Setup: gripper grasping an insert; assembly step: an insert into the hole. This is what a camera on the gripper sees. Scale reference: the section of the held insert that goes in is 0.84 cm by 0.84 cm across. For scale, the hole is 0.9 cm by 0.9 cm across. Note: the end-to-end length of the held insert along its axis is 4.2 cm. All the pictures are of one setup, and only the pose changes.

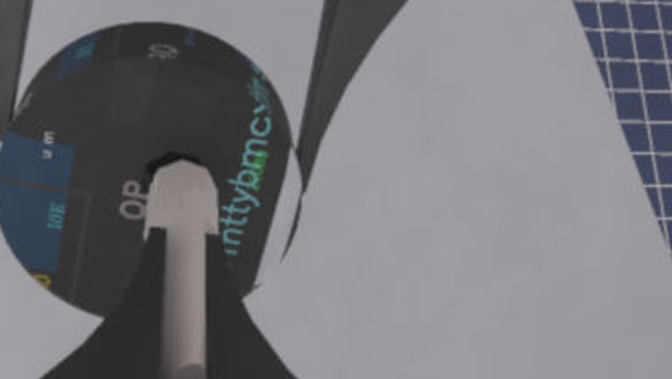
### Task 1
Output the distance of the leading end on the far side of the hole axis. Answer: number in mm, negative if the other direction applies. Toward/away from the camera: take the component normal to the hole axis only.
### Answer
-1.2
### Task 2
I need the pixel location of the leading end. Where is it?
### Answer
(182, 188)
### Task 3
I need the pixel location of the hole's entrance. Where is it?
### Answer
(176, 183)

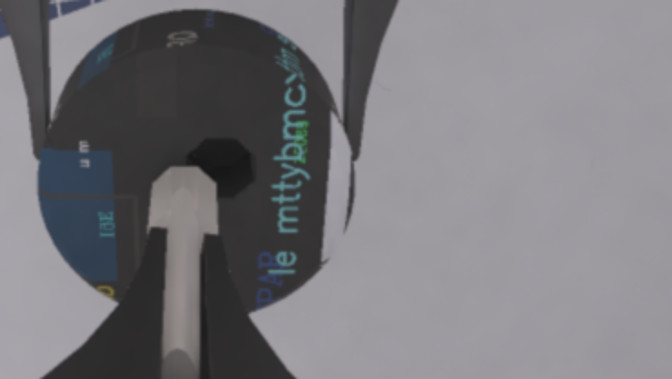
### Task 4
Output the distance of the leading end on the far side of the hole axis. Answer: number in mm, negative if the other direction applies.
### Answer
+2.9
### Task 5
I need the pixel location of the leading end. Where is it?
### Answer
(184, 193)
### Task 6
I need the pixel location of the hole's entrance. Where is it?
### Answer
(220, 169)

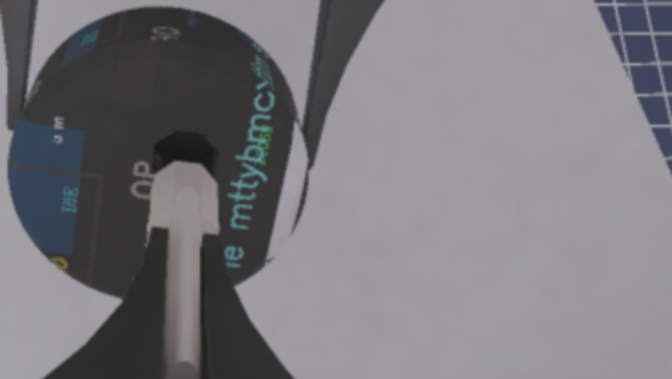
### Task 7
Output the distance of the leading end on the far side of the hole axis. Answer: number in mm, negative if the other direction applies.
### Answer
0.0
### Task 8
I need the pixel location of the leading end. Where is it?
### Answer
(183, 188)
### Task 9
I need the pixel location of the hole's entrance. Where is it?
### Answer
(184, 161)

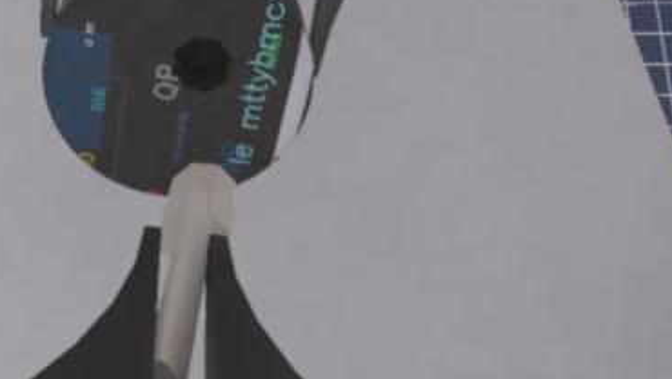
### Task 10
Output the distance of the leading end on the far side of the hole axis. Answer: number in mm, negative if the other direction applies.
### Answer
+5.1
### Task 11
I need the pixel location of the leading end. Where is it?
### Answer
(204, 190)
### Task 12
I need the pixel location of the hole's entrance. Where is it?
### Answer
(202, 65)

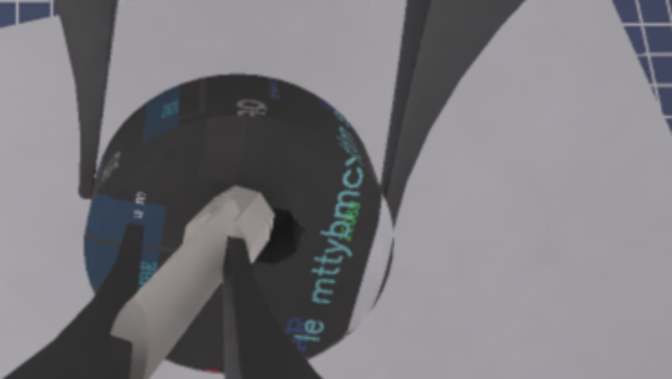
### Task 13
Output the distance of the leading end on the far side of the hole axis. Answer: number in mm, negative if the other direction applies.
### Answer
-4.6
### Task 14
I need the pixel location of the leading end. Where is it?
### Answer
(242, 217)
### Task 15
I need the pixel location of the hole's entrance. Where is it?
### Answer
(267, 236)

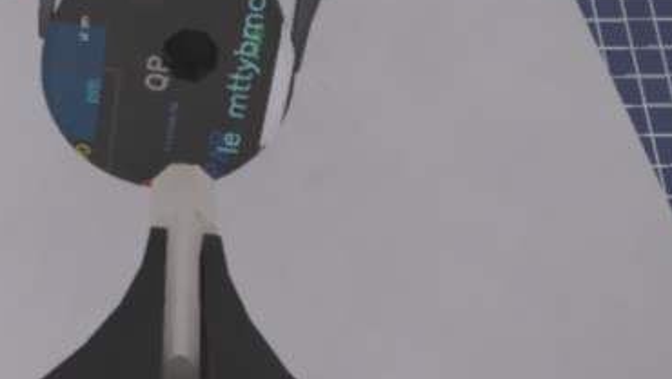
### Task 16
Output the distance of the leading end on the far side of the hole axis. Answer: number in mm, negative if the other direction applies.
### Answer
+5.7
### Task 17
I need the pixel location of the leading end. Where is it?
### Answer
(183, 191)
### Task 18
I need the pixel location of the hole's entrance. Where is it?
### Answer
(190, 56)

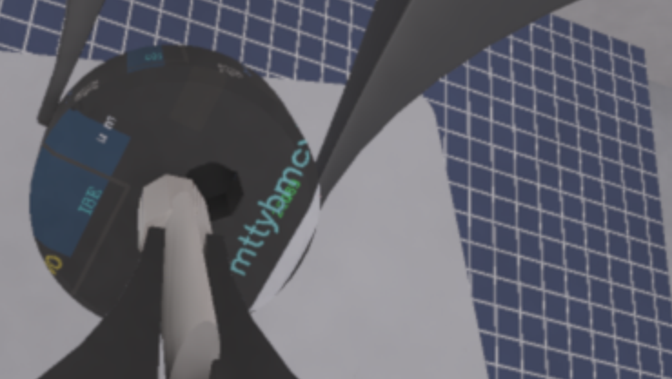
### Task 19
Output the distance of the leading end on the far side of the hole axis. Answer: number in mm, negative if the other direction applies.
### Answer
-4.0
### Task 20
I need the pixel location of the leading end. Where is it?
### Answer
(171, 204)
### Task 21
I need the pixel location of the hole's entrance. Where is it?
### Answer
(211, 193)

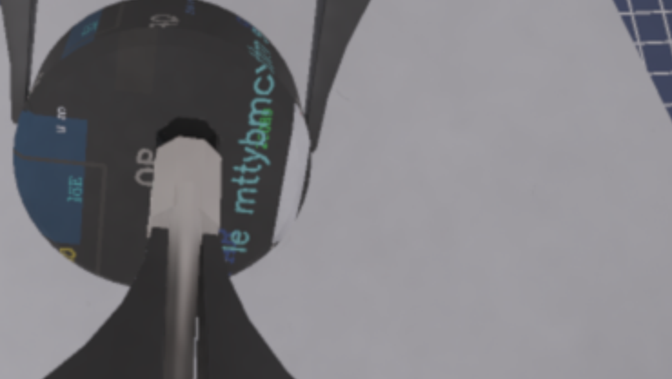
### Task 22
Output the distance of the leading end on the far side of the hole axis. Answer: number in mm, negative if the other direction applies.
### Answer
-3.1
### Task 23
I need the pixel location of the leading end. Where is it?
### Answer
(187, 160)
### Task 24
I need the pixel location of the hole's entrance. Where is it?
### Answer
(187, 147)
